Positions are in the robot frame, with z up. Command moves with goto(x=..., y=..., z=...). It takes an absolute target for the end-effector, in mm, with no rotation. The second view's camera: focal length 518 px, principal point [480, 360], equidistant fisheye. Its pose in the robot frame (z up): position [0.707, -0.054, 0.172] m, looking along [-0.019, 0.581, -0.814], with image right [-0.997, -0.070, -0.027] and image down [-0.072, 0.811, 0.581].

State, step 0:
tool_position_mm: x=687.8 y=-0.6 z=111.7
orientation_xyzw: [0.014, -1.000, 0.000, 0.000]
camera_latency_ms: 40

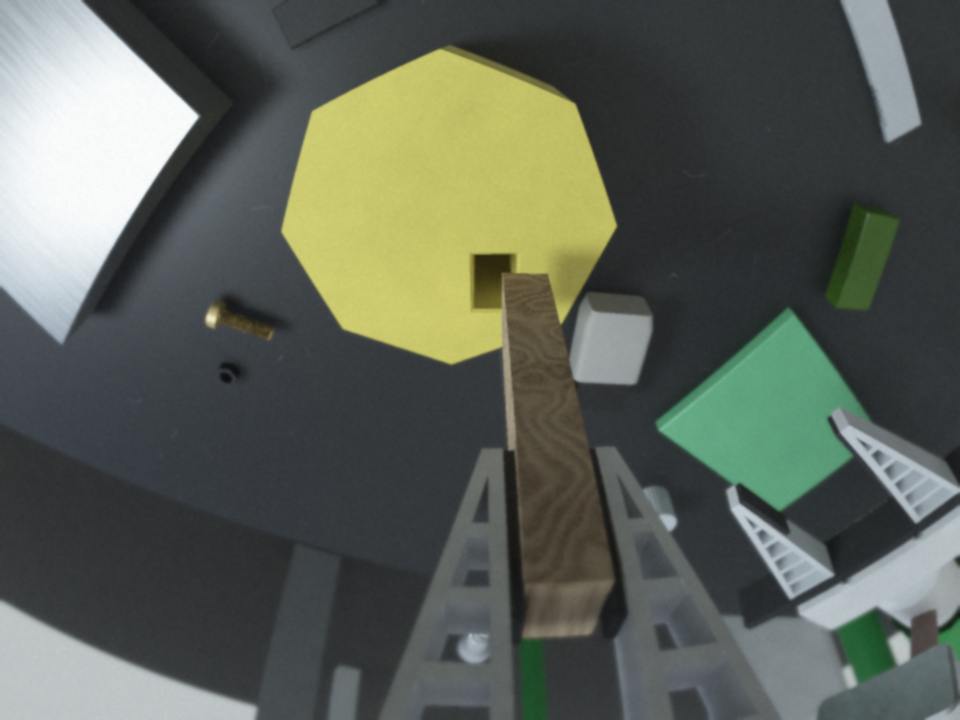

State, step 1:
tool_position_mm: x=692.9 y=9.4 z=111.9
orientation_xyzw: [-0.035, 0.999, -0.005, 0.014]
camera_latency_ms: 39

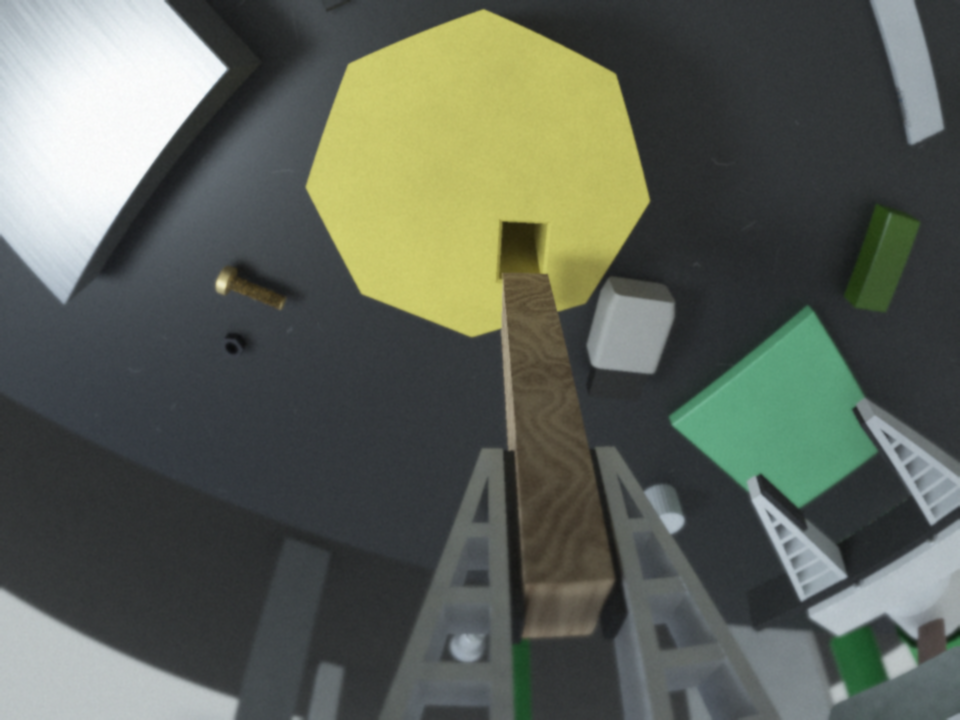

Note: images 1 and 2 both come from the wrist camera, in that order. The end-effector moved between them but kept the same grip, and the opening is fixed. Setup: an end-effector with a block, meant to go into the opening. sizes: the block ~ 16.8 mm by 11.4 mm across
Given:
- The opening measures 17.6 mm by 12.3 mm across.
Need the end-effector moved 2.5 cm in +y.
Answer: goto(x=692.9, y=34.4, z=111.9)
